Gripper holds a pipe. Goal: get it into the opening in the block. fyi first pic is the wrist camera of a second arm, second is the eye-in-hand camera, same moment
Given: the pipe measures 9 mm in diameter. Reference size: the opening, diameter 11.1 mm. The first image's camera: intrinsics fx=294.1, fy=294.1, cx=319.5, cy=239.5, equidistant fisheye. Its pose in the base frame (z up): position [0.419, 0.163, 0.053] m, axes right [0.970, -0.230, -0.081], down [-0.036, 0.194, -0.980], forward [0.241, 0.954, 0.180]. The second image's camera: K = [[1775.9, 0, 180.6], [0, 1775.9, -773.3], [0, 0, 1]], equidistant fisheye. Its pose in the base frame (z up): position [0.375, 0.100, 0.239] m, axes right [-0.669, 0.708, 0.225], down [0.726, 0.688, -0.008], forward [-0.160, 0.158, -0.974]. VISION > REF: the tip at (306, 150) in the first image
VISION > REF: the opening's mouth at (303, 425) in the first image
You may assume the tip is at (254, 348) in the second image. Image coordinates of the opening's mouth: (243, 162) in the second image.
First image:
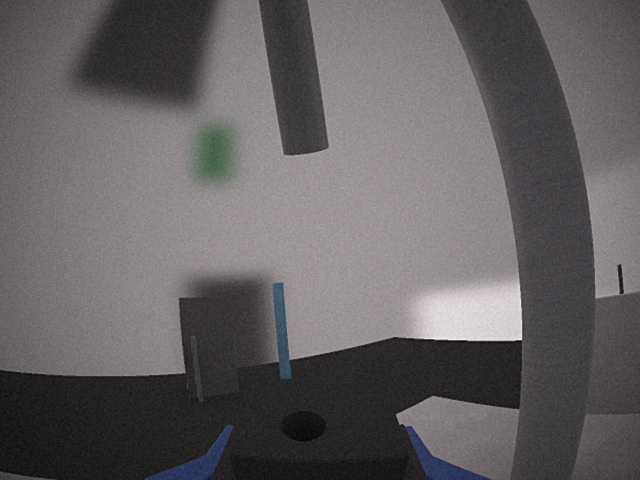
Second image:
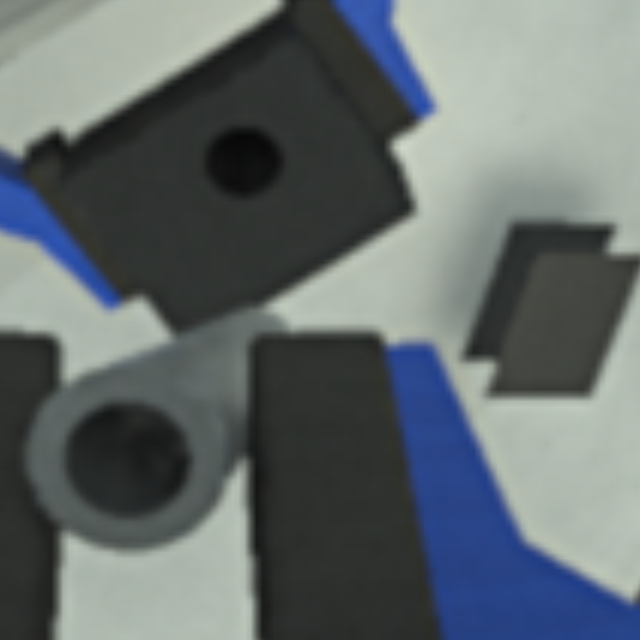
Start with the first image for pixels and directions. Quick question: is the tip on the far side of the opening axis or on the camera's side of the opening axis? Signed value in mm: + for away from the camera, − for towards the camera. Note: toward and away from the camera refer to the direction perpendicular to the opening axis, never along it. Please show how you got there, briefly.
The first image: tip at (306, 150), opening at (303, 425)
The second image: tip at (254, 348), opening at (243, 162)
Let g be the gap along the axis, d the offset away from the first image's camera, and s the offset to the right in the first image
s ≈ 1.4 mm
In the first image it looks 46.9 mm out along the axis: 0.7 g + 0.71 d - 0.01 s = 46.9
In the second image it looks 1.3 mm across the axis (right is positive): 0.6 d - 0.8 s = 1.3
Solving: g = 62.9 mm, d = 4.0 mm
Answer: 4.0
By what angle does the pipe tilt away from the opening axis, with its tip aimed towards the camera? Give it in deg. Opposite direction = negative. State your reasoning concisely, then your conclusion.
If it were straight, the pipe would be seen about 98° from end-on
It's seen about 81° from end-on
Its tail end leans 98 - 81 = 17° towards the camera, so its tip points away from the camera
Answer: -17
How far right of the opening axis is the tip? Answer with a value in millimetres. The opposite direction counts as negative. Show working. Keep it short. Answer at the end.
Tip at (306, 150), opening at (303, 425)
Gap along the axis ≈ 62.9 mm
Pushed straight in, it lands at (308, 414)
Its miss has a component of 5.6 px right
Scale that way ≈ 4.02 px/mm
Offset = 5.6 / 4.02 = 1.4 mm
Answer: 1.4
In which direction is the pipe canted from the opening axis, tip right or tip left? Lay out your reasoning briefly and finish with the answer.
Tip at (306, 150)
20 mm back along its center line: (290, 49)
If it were straight, that would be at (307, 57)
The difference has a component of 16.1 px left
At about 5.13 px/mm, that's 16.1 / 5.13 = 3.1 mm
Its tail end leans asin(3.1 / 20) = 9° that way, so its tip points right
Answer: right
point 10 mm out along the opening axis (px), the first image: (302, 395)
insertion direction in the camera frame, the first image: [0.00, 0.99, 0.16]
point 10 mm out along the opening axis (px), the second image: (243, 181)
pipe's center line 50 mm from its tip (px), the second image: (225, 374)
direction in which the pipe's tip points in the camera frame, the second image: [0.09, 0.55, 0.83]
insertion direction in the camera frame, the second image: [0.03, 0.25, 0.97]
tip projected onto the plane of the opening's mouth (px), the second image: (252, 188)
